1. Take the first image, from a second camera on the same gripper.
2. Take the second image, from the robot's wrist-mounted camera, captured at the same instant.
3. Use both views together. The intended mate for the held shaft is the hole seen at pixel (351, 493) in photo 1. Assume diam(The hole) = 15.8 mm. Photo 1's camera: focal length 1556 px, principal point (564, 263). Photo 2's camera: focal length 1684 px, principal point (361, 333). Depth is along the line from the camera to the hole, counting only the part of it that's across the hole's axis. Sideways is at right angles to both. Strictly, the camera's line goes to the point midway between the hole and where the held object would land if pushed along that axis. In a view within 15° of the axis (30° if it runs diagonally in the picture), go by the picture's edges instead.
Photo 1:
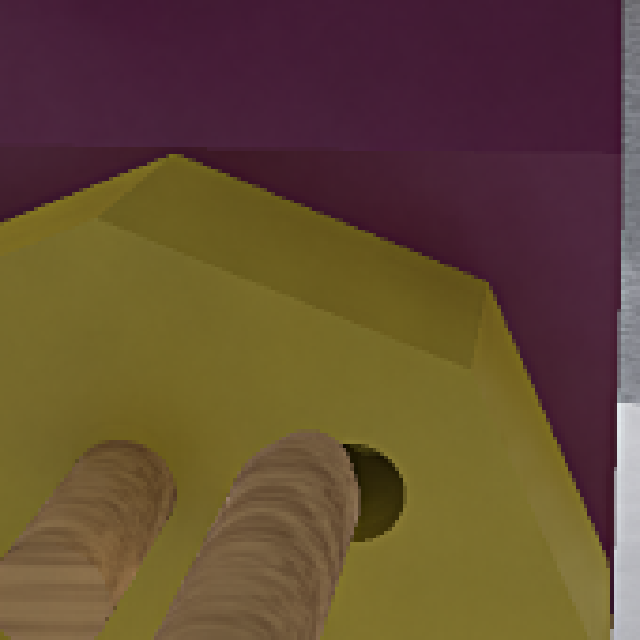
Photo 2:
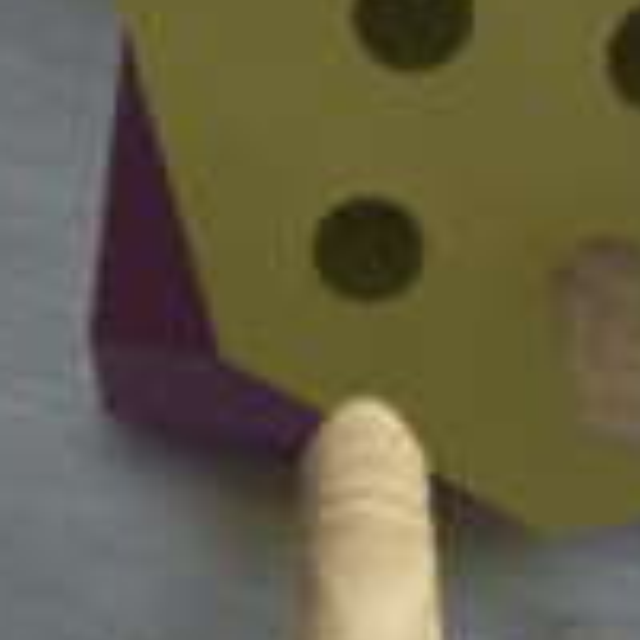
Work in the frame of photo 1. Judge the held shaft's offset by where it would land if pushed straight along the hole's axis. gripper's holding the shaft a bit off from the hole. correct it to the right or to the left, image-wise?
to the right
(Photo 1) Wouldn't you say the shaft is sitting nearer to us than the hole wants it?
Yes
